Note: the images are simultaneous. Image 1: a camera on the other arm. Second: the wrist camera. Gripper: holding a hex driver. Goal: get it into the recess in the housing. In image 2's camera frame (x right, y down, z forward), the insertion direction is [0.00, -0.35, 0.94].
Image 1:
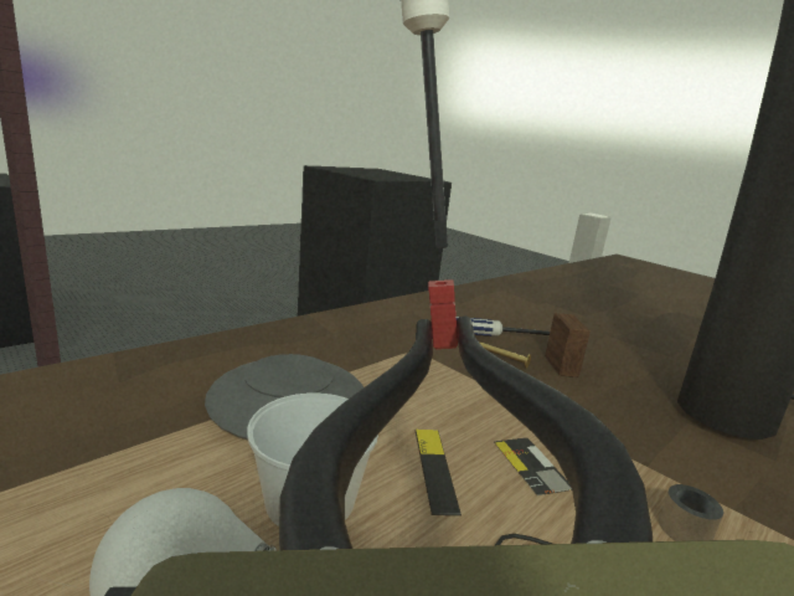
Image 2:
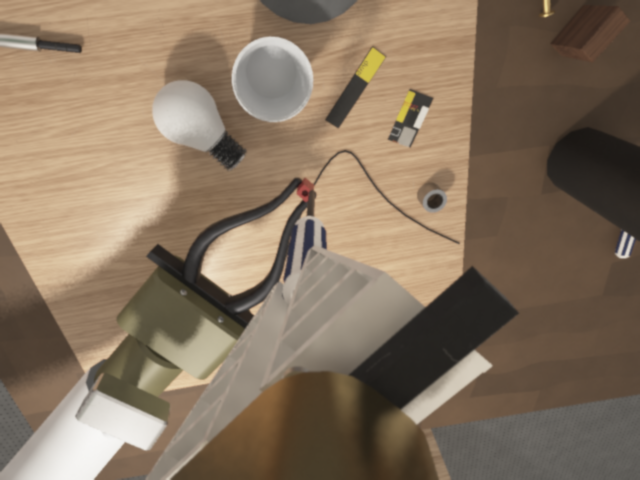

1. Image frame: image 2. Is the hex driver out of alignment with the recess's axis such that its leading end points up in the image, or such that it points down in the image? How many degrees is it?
0.0 deg
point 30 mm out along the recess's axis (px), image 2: [303, 206]
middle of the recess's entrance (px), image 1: [441, 283]
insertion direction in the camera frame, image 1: [0.09, 0.96, 0.27]
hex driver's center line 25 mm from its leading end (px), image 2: [311, 203]
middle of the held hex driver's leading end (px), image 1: [441, 247]
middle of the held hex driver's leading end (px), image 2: [311, 192]
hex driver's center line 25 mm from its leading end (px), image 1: [436, 176]
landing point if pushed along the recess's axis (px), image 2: [312, 188]
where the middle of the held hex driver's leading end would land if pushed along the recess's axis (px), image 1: [444, 279]
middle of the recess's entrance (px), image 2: [305, 193]

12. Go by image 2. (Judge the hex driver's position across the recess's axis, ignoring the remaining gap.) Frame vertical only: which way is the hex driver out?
Toward the top
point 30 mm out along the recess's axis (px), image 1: [434, 197]

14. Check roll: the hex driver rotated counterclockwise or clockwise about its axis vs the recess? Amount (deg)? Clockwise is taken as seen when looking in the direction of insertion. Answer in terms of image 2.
Hard to tell from this view: probably between 6.0 deg clockwise and 30.0 deg counterclockwise. A closer look or another angle would help.

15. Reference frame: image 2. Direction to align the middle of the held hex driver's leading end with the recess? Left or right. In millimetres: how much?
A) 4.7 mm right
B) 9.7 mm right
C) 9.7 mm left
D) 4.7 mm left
D

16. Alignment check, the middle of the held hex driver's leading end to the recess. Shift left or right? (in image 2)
left
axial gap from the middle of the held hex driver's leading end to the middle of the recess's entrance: 11.8 mm
